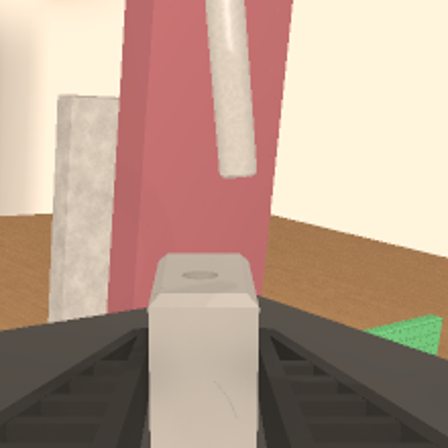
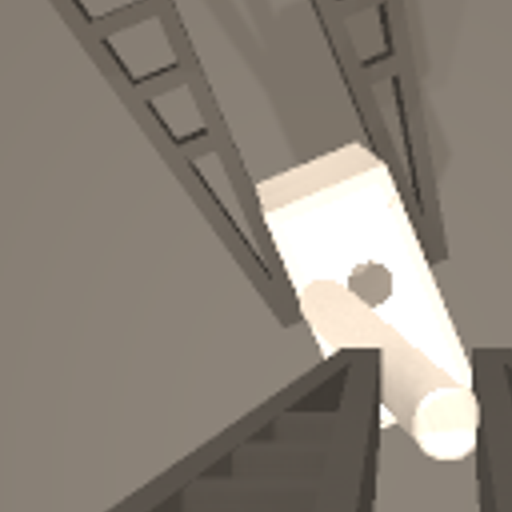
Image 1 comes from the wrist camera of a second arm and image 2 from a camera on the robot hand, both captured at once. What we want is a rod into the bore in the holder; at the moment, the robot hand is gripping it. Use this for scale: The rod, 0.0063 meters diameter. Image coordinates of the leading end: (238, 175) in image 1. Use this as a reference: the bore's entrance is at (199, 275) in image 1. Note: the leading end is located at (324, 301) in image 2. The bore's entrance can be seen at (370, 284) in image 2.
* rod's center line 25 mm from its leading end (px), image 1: (226, 22)
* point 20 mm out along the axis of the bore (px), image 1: (199, 162)
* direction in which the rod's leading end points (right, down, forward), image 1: [0.09, 0.97, 0.22]
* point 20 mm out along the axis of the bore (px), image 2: (384, 307)
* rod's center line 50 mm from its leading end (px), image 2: (403, 378)
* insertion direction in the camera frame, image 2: [-0.11, -0.12, 0.99]
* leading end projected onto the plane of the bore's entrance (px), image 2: (316, 281)
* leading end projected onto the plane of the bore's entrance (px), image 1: (237, 279)

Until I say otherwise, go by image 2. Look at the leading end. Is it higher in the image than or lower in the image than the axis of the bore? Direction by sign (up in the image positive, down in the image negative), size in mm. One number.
0.6

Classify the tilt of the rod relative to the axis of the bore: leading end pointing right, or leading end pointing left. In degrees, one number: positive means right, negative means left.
-5

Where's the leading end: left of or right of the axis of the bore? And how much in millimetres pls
left, 7.4 mm
